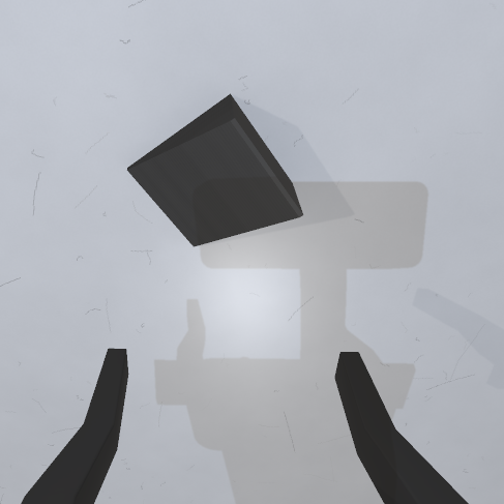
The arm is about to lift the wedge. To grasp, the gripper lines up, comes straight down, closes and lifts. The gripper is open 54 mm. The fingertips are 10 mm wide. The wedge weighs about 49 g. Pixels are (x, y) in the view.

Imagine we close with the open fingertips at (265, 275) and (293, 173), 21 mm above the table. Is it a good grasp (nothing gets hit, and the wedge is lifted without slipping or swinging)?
No.
